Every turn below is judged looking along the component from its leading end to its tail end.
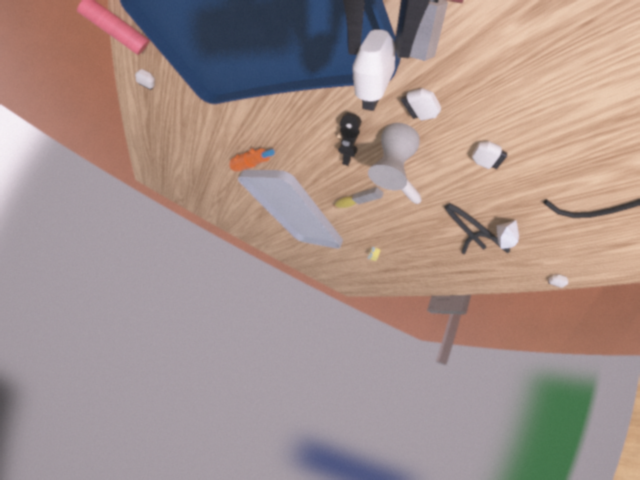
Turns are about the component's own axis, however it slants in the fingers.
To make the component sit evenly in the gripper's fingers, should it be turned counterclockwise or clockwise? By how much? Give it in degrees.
21.4° clockwise
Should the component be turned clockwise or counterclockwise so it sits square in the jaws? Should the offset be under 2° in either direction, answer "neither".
clockwise
